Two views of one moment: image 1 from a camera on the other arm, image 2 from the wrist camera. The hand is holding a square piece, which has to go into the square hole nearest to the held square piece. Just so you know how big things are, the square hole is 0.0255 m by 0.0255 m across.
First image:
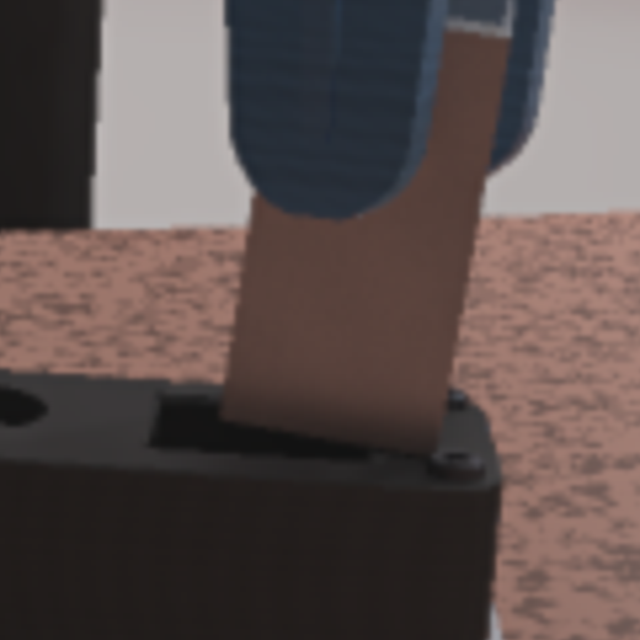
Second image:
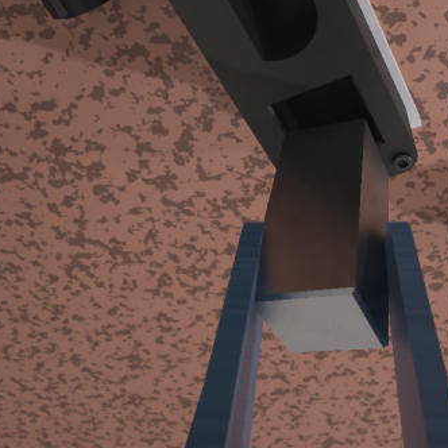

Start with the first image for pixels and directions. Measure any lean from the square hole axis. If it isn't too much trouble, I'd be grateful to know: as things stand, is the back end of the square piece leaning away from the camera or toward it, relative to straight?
Toward

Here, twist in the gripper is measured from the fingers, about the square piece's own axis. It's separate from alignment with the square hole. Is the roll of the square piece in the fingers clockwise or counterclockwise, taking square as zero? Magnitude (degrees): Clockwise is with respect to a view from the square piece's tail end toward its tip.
Counterclockwise, 20 degrees

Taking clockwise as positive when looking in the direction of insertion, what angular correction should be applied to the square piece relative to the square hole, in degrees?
-5°

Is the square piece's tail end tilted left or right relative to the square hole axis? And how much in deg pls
Right, 5 degrees

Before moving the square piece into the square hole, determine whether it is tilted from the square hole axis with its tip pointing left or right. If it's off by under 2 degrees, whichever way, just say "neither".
Left
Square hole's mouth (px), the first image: (262, 426)
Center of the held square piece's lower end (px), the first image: (336, 405)
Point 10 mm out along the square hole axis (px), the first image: (267, 343)
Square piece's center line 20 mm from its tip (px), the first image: (363, 245)
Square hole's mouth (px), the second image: (327, 124)
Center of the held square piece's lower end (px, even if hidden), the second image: (338, 152)
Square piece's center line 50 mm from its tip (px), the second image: (318, 323)
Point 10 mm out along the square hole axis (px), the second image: (327, 145)
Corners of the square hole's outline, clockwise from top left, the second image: (270, 107), (349, 76), (381, 142), (307, 168)
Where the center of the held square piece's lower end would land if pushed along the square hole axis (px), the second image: (338, 145)
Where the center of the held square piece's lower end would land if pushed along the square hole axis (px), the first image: (335, 431)

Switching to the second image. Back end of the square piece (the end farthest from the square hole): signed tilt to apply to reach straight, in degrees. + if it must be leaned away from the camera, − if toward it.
-8°

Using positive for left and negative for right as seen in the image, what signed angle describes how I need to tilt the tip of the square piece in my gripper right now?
6°
